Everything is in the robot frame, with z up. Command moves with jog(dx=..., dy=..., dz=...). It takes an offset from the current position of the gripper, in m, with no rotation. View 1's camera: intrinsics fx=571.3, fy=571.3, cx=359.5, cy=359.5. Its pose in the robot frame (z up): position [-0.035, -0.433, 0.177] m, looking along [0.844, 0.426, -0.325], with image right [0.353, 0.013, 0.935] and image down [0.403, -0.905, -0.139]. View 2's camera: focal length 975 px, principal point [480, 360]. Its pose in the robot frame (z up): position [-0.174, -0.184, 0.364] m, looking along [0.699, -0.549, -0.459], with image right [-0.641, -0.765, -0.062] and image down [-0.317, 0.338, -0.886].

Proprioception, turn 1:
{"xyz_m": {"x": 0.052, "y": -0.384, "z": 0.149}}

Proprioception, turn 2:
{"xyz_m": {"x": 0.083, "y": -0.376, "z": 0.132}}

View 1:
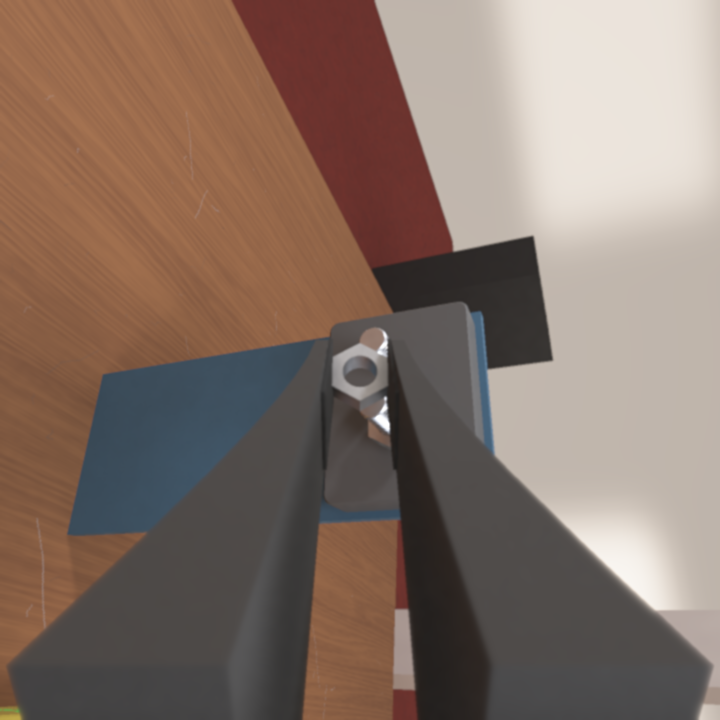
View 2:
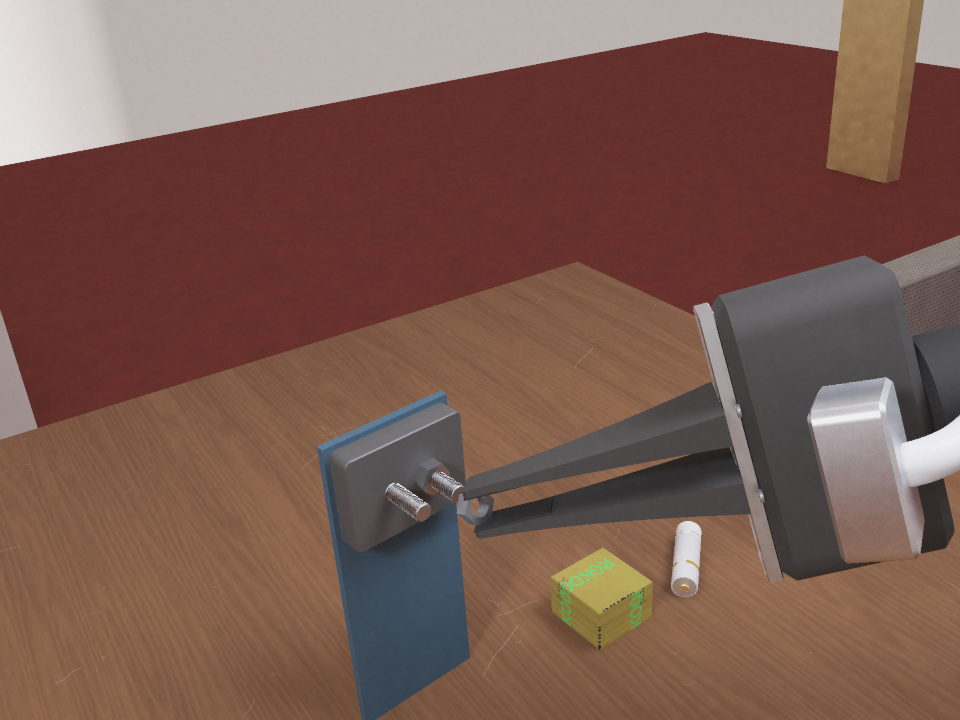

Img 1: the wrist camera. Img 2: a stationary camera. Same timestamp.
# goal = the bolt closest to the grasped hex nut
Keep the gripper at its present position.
jog(dx=0.000, dy=0.000, dz=0.000)
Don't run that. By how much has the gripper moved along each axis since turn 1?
{"x": 0.031, "y": 0.008, "z": -0.017}
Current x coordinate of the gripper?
0.083 m
